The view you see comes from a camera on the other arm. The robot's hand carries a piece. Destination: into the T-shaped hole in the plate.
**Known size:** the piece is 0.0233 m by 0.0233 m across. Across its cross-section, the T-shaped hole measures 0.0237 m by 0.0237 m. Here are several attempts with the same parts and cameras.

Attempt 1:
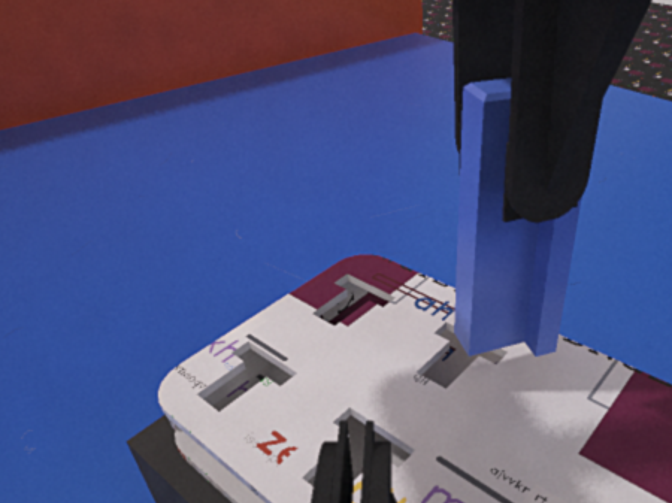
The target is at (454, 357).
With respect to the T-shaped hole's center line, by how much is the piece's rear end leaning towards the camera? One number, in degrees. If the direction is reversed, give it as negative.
-1
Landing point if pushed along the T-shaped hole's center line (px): (496, 368)

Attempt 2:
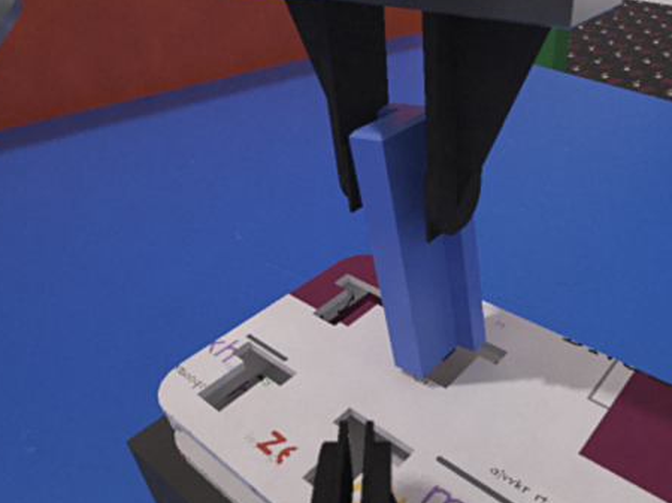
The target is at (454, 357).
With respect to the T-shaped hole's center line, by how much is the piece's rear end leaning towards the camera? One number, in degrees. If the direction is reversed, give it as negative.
-4
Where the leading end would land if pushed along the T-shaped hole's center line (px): (433, 357)

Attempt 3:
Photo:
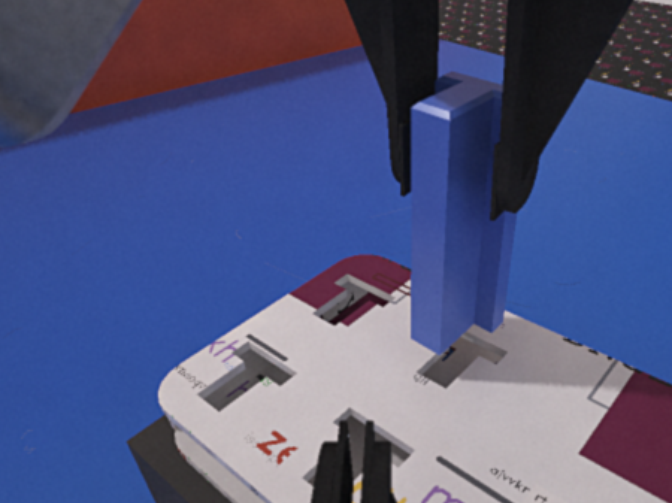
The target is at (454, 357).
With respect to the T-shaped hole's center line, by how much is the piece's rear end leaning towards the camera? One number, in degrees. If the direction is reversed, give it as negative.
2
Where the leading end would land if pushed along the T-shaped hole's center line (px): (449, 350)

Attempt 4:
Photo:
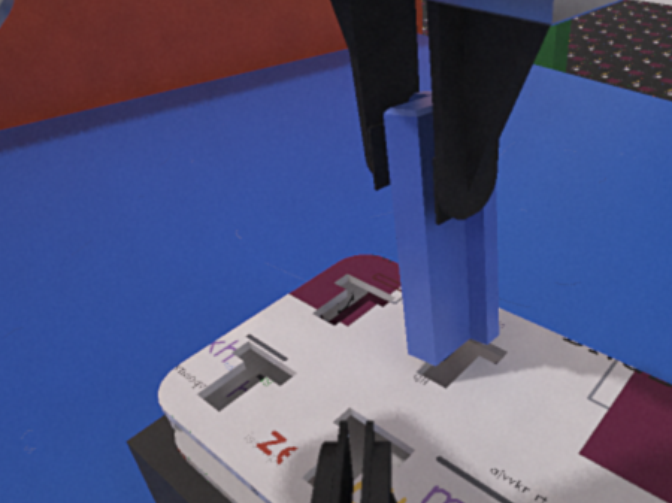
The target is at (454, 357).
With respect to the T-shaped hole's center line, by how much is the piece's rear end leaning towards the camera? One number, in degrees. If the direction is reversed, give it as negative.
-9
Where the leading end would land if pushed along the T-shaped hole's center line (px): (446, 353)

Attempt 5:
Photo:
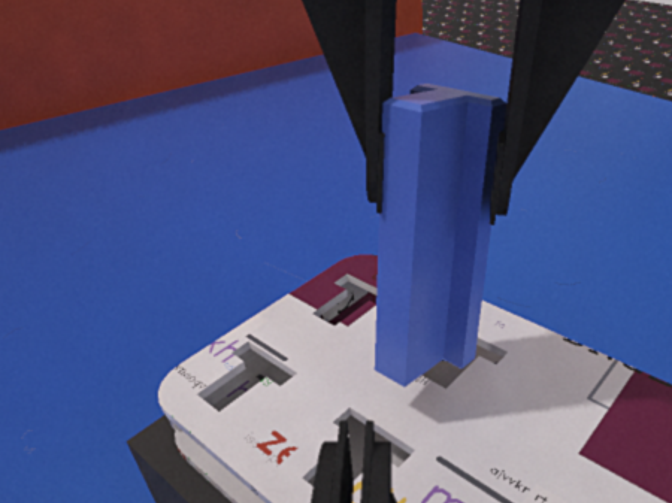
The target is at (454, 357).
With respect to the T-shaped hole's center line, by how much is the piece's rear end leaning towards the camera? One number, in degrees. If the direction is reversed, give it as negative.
-8
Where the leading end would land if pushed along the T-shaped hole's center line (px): (417, 389)

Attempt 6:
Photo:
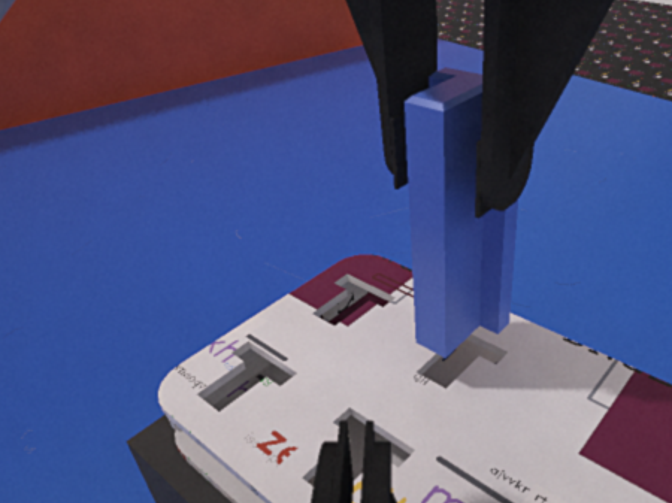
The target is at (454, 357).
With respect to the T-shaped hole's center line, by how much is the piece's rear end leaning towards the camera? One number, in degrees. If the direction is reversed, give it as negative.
0
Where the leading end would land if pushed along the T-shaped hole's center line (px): (454, 357)

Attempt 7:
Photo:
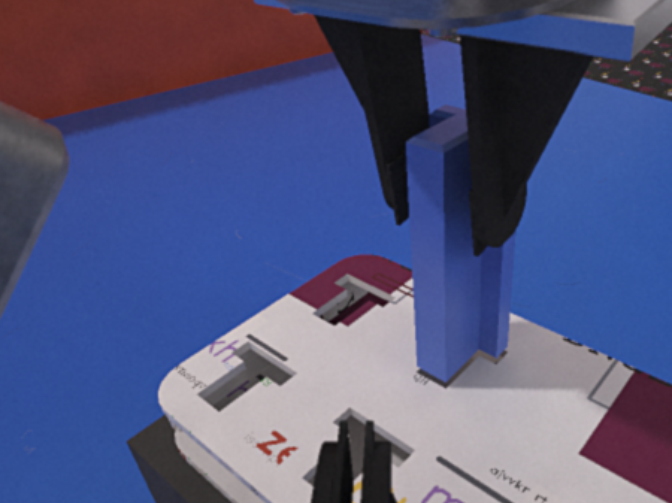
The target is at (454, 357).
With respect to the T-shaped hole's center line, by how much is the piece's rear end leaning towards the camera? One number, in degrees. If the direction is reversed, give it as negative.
0
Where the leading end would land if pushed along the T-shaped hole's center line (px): (454, 357)

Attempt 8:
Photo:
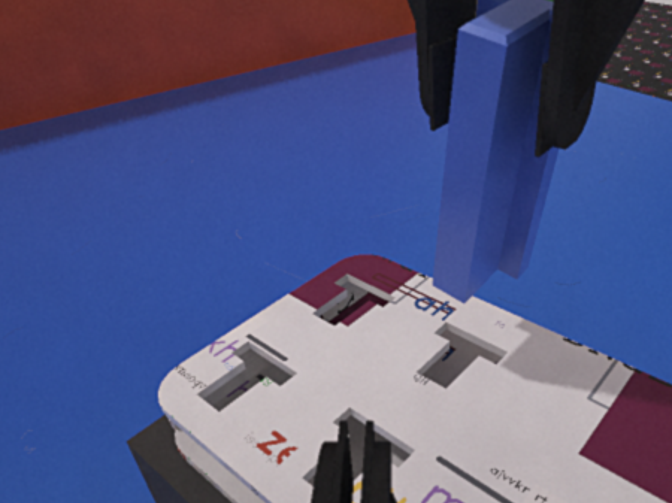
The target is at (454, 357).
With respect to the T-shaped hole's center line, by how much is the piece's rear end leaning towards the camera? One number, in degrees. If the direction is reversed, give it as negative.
10
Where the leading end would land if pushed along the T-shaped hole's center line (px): (469, 349)
